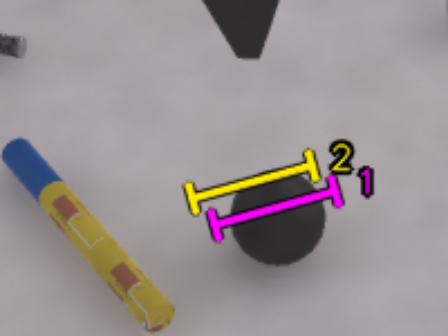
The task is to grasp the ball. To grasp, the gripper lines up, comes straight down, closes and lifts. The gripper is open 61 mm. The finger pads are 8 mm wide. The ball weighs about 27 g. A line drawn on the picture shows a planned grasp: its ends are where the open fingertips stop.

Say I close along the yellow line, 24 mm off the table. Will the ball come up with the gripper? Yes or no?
No
